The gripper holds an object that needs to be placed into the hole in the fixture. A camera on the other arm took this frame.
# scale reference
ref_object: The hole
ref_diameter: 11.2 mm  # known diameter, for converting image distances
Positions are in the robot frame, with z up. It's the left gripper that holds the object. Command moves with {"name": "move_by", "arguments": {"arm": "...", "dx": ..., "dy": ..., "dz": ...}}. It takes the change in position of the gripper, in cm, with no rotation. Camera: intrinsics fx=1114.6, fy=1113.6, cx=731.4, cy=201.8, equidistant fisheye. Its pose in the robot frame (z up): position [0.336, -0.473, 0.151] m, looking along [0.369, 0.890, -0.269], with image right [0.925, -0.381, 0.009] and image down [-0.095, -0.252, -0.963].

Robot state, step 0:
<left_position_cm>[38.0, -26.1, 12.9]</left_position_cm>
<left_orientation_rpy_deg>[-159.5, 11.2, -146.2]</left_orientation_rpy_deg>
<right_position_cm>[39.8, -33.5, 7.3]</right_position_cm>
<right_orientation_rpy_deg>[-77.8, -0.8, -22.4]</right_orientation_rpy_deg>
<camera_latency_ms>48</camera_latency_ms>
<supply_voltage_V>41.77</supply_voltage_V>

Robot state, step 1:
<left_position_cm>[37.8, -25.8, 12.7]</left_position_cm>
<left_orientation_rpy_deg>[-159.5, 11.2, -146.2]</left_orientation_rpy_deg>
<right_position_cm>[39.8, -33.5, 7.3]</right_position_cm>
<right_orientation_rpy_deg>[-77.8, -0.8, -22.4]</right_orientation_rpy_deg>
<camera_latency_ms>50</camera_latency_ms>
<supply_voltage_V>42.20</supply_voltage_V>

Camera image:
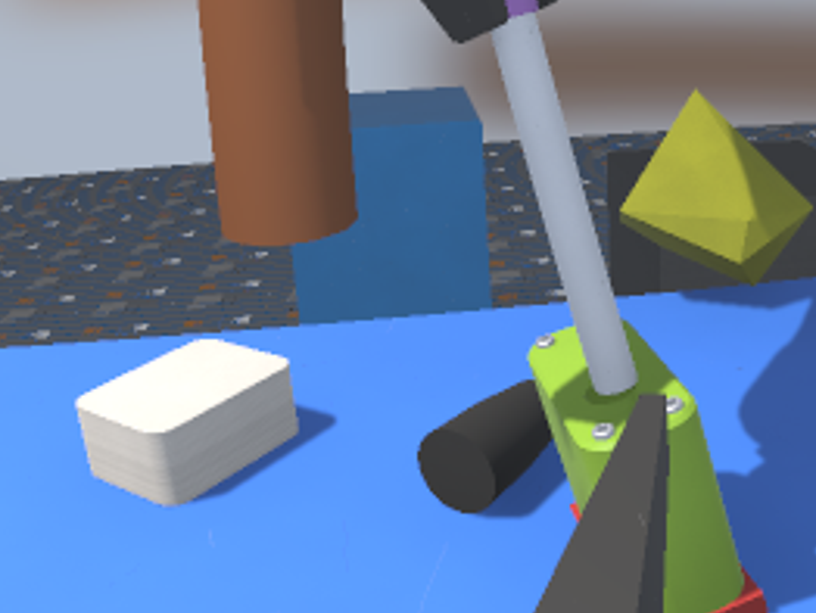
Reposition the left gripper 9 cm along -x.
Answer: {"name": "move_by", "arguments": {"arm": "left", "dx": -9.0, "dy": 0.0, "dz": 0.0}}
